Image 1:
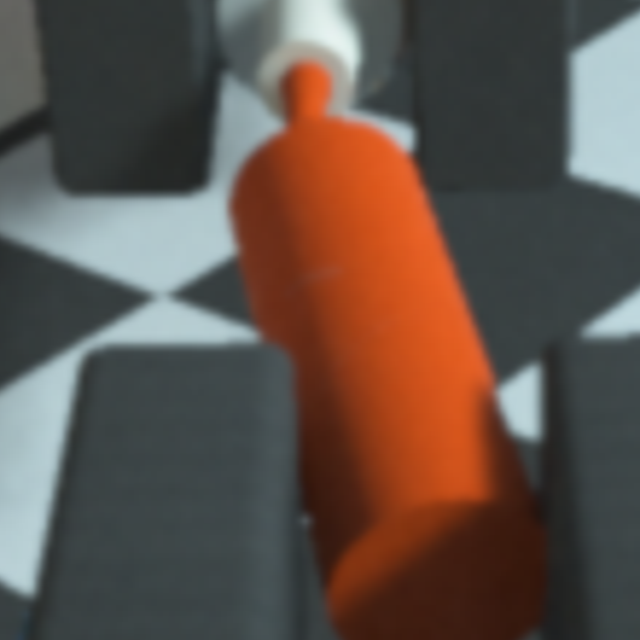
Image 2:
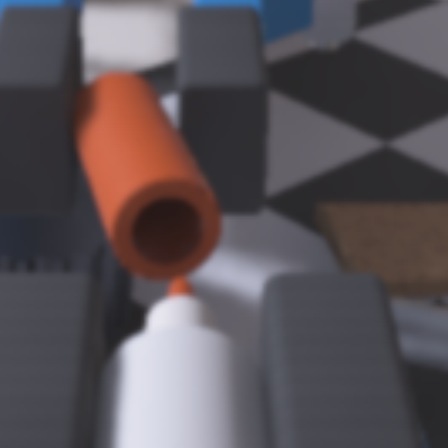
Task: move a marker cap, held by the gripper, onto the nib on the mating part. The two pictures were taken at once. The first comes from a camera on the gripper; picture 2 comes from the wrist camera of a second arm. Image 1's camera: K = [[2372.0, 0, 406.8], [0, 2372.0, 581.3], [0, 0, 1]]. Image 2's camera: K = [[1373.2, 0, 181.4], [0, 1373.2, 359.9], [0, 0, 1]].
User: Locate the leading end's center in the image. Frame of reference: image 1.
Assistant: [322, 199]
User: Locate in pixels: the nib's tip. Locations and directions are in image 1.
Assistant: [303, 131]
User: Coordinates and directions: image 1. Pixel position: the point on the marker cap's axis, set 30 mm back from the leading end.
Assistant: [426, 533]
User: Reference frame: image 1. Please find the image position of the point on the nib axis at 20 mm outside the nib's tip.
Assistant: [293, 295]
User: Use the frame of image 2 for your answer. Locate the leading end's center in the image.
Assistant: [167, 231]
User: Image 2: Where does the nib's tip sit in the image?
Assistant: [181, 287]
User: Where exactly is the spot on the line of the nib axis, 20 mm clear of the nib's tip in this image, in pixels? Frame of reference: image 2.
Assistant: [181, 186]
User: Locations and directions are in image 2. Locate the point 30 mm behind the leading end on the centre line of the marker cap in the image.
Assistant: [122, 129]
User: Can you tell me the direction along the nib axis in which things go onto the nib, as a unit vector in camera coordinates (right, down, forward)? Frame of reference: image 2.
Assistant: [0.00, 0.56, -0.83]
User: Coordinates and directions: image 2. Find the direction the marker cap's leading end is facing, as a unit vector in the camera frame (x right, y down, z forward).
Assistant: [0.18, 0.48, -0.86]
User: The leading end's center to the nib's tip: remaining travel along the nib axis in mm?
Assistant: 9.7 mm
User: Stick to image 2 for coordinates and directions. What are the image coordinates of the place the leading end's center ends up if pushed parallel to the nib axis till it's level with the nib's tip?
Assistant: [166, 283]
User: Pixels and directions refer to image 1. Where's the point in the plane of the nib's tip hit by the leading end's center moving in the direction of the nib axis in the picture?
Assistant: [326, 124]
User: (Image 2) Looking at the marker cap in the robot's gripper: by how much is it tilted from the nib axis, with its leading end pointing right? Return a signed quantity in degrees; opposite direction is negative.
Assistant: 10
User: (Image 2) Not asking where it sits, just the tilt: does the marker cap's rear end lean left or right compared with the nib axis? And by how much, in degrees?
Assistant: left, 10°
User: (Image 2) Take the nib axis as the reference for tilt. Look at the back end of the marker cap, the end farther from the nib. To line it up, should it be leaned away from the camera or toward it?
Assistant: Toward it
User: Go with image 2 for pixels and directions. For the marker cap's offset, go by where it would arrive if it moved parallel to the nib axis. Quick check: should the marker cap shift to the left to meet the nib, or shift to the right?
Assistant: It should shift to the right.
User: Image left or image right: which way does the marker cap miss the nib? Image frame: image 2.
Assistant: Image left
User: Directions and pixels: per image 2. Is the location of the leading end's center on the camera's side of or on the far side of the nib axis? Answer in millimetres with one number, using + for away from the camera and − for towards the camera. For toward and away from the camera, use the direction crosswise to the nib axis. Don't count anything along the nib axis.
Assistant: -0.4
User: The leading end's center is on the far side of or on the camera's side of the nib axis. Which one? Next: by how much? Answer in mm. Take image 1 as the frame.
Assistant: camera's side, 0.5 mm
